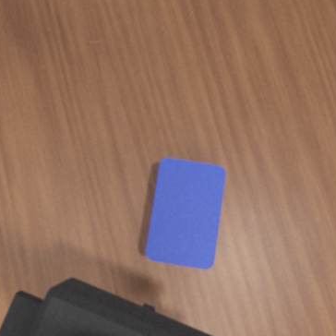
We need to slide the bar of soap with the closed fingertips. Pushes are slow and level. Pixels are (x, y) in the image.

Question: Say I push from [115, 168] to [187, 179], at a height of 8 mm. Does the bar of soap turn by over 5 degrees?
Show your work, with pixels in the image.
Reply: In the image, it goes mostly right.
The center of mass is at [184, 213].
The push's line passes above the center of mass.
Pushing right, above the center of mass, turns it clockwise.
Answer: Yes.
